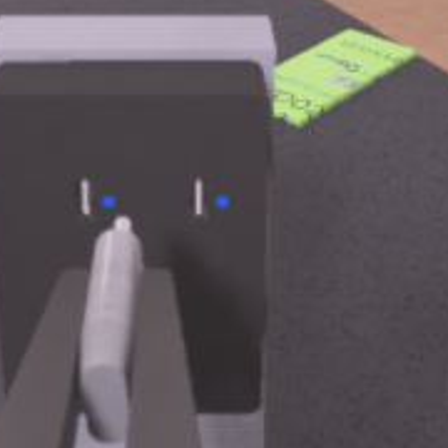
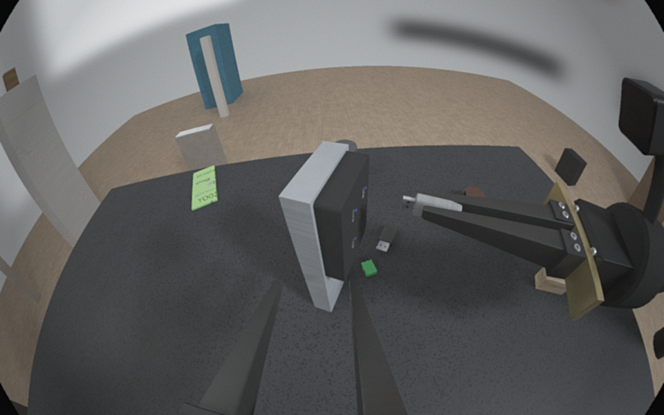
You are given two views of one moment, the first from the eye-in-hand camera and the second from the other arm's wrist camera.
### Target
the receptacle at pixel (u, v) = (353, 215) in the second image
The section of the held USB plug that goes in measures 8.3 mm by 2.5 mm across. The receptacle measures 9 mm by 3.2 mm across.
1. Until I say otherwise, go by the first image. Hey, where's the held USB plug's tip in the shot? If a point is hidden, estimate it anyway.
(124, 239)

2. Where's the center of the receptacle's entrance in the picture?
(84, 200)

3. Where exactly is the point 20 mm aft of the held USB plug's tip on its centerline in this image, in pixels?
(114, 332)

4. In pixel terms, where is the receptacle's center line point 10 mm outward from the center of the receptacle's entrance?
(78, 234)

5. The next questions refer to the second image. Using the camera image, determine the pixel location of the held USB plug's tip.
(402, 201)

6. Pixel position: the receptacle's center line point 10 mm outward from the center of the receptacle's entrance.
(370, 219)

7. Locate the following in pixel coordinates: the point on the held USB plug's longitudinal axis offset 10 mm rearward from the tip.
(419, 205)

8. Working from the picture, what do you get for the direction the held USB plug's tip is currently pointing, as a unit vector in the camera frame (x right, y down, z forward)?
[-0.93, -0.22, 0.30]

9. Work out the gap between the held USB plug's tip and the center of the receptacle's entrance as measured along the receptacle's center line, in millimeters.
25.0

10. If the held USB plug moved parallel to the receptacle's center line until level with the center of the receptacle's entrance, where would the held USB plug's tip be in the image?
(358, 192)

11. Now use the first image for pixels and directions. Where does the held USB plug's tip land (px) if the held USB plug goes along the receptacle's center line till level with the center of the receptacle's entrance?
(134, 154)

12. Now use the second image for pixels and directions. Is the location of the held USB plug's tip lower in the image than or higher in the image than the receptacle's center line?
Higher

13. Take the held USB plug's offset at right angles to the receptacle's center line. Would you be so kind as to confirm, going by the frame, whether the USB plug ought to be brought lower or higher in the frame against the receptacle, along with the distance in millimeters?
Lower, 13.5 mm

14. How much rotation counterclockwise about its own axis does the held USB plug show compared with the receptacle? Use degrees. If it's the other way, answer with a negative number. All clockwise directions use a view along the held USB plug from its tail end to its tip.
+4
